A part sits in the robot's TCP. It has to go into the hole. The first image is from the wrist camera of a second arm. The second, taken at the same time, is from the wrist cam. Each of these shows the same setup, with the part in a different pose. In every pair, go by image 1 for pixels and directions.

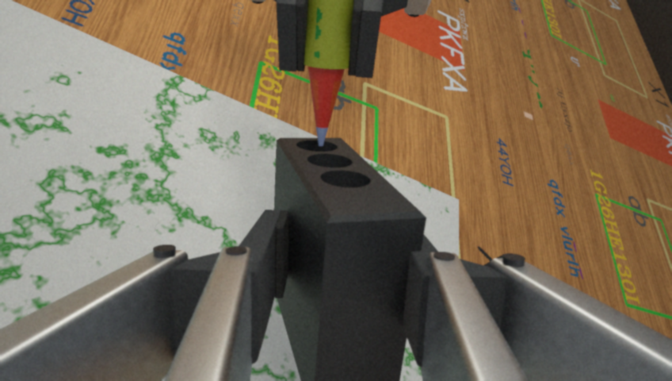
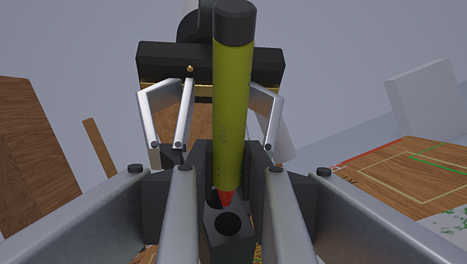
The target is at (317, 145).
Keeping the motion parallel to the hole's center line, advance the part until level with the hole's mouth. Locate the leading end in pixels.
(320, 151)
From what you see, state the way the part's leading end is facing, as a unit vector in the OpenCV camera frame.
[-0.08, 0.93, 0.36]
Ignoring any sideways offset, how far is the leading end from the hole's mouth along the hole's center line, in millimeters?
1.9 mm

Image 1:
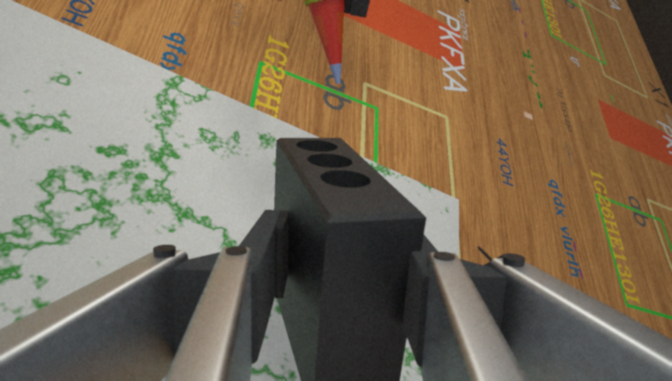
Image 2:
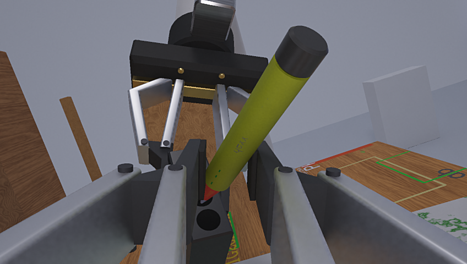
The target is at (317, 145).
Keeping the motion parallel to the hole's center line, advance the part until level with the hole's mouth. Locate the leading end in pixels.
(333, 145)
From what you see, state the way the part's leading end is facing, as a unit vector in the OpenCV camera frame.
[0.15, 0.95, 0.27]
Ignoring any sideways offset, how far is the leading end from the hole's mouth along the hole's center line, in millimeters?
20.3 mm

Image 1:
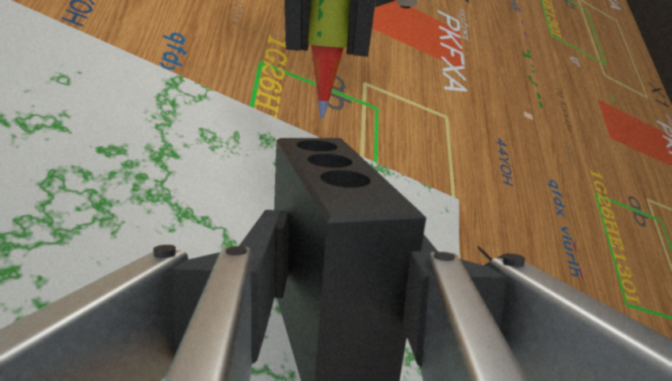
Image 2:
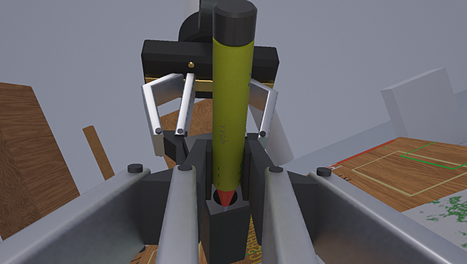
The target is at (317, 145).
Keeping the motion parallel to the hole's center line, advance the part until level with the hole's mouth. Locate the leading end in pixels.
(321, 135)
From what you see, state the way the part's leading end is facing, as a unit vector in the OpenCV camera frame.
[-0.08, 0.94, 0.33]
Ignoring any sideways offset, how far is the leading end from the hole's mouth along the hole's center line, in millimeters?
6.3 mm

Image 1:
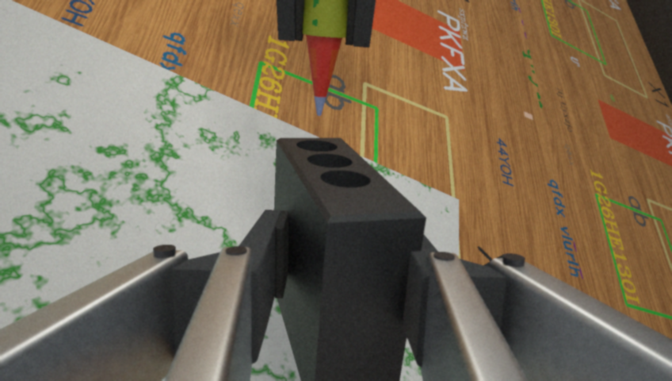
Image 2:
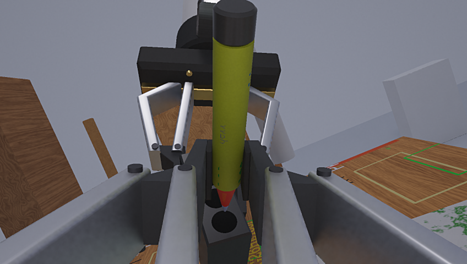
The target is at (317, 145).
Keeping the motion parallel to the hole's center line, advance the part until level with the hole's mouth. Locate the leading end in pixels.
(317, 145)
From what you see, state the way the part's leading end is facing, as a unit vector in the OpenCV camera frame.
[-0.08, 0.93, 0.36]
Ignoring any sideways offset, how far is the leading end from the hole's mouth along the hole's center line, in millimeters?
10.2 mm

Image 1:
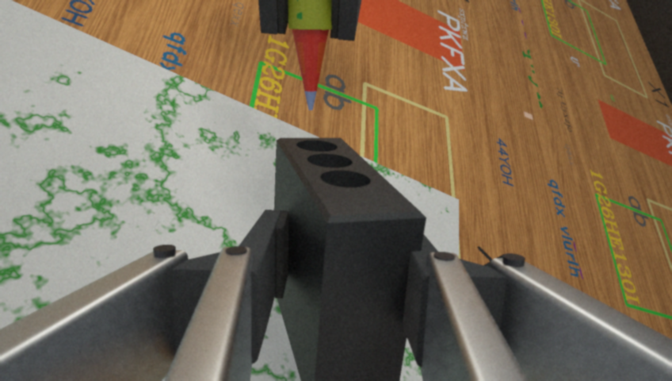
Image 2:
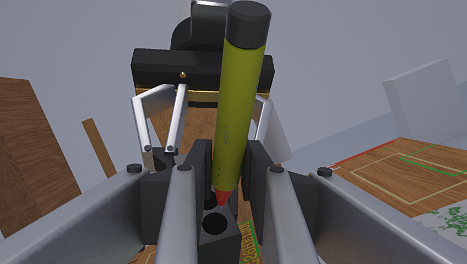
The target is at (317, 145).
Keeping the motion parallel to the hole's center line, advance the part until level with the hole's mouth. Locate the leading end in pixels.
(308, 145)
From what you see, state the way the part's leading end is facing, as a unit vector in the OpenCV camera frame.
[-0.02, 0.94, 0.35]
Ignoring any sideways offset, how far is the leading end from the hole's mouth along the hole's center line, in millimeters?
11.7 mm

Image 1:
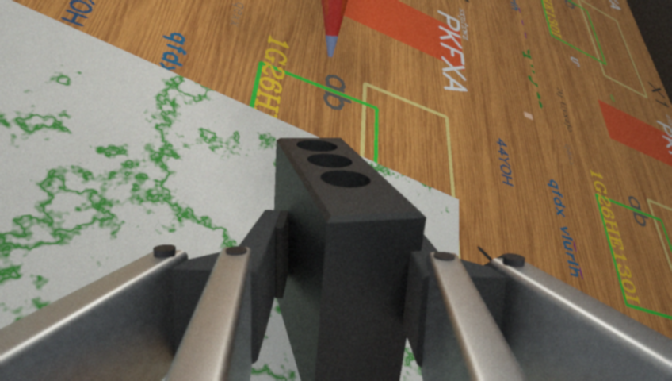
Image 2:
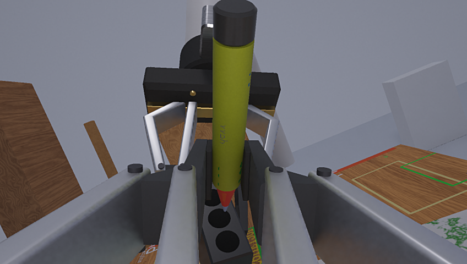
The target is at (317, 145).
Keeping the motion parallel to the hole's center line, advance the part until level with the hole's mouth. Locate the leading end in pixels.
(323, 147)
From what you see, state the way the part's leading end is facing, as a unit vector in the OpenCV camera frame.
[-0.08, 0.93, 0.36]
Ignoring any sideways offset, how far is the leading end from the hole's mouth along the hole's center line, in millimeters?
28.7 mm
